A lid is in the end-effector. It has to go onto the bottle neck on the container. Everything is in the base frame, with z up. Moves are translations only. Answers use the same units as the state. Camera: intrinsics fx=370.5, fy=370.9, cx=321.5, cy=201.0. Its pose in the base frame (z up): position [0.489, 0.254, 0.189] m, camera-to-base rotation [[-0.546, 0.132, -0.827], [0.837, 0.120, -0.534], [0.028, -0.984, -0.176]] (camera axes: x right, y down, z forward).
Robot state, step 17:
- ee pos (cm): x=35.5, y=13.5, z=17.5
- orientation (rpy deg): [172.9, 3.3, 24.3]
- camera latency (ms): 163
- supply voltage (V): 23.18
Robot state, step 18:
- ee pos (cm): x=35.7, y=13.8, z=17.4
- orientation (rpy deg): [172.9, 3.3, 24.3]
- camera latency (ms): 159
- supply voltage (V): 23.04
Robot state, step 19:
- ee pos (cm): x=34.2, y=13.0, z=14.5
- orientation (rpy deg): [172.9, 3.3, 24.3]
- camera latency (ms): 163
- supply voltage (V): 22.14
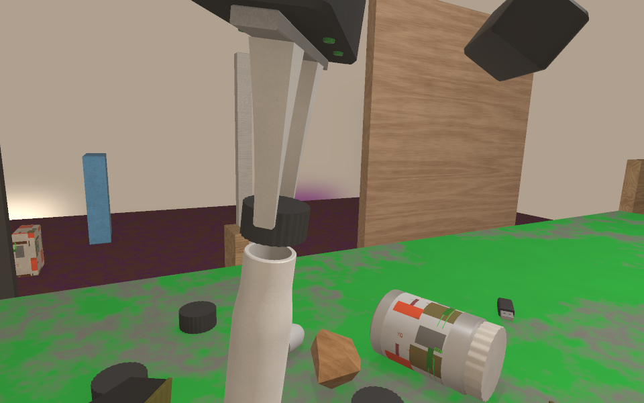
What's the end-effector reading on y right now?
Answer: 13.0 cm

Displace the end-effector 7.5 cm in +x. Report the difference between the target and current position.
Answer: x=7.5, y=0.0, z=0.0

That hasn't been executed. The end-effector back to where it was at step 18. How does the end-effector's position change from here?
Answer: x=1.5, y=0.8, z=2.9
